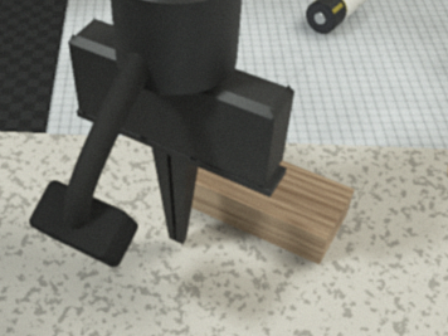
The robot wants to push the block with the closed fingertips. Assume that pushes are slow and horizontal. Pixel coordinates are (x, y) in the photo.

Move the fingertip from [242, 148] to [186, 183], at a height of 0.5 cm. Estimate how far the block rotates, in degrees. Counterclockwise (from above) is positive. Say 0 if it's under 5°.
30
